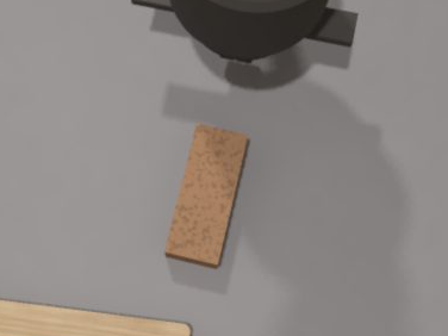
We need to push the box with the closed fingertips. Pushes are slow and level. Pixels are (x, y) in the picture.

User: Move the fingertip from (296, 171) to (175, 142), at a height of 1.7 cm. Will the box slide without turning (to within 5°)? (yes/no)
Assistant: no
